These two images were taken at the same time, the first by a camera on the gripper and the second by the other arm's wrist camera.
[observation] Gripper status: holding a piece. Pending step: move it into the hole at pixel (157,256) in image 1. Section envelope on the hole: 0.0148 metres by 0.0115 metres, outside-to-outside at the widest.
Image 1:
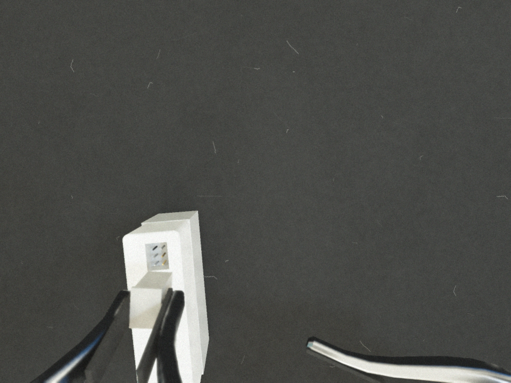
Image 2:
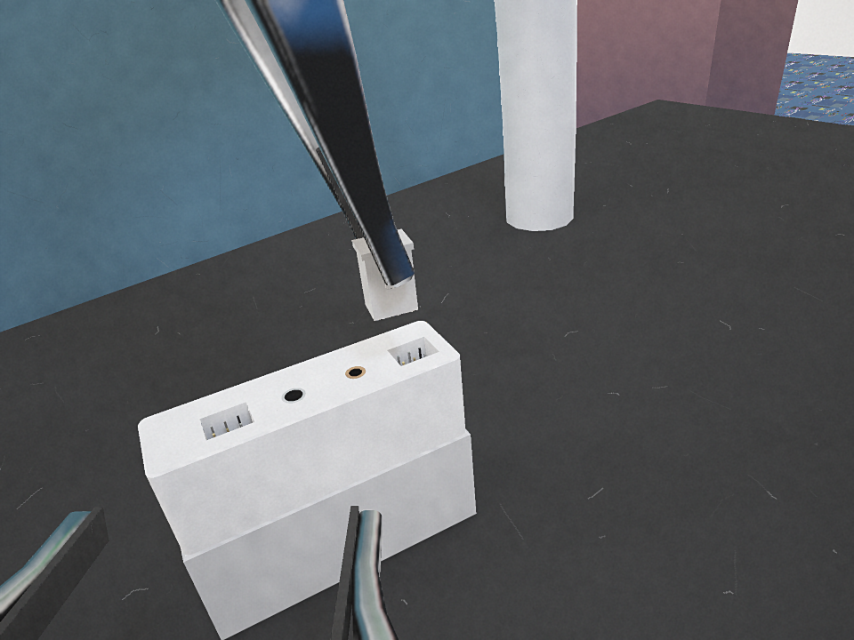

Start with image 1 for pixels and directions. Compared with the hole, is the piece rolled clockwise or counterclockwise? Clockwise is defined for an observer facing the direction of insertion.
clockwise

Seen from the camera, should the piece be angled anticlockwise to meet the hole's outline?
Yes

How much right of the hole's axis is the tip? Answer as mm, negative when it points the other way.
6.9

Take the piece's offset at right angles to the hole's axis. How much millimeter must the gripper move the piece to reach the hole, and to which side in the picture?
6.9 mm to the left

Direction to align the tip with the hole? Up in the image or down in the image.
up
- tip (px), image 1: (159, 286)
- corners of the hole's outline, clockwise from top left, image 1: (144, 243), (166, 241), (169, 269), (147, 271)
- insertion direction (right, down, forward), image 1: [-0.06, -0.06, 1.00]
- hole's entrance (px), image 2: (412, 351)
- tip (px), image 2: (391, 307)
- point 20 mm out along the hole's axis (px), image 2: (406, 301)
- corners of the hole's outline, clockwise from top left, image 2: (386, 350), (424, 336), (439, 351), (400, 366)
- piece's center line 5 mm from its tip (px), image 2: (389, 294)
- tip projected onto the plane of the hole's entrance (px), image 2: (400, 367)
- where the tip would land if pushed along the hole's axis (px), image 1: (170, 270)
